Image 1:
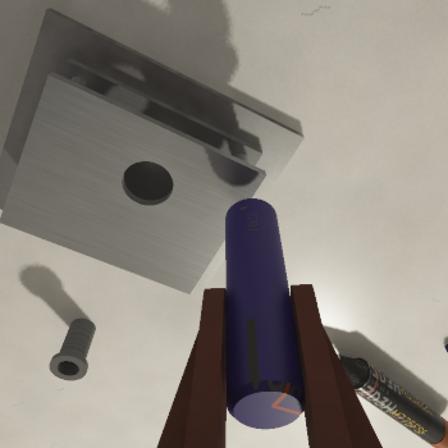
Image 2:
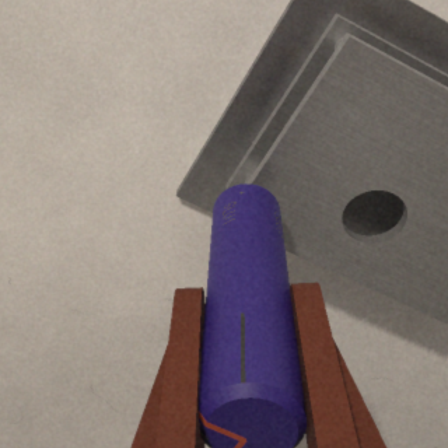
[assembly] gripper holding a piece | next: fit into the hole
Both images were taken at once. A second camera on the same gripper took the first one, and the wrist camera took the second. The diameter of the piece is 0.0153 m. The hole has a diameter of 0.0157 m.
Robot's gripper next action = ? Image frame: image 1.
Swing the piece's tail end 4° toward the viewer, pivoting on its tip. Shift the piece 32.0 mm to the left and 2.7 mm toward the viewer. Then guide it straight in.
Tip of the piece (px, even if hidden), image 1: (250, 216)
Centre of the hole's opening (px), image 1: (147, 184)
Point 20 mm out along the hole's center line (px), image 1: (135, 222)
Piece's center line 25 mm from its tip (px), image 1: (256, 279)
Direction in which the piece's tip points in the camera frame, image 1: [-0.01, -0.53, 0.85]
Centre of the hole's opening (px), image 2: (374, 217)
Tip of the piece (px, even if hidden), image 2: (246, 210)
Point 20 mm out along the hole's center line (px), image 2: (394, 272)
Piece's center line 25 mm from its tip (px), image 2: (248, 279)
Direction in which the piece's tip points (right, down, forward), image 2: [0.05, -0.39, 0.92]
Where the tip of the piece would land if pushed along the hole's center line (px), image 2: (245, 191)
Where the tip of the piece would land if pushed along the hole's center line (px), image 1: (249, 202)
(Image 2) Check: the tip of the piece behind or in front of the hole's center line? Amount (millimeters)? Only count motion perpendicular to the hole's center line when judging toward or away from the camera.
14.0 mm in front
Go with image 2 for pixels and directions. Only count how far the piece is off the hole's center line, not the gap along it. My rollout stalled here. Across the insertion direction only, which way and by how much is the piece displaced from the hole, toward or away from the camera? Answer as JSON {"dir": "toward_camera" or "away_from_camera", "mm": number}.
{"dir": "toward_camera", "mm": 14.0}
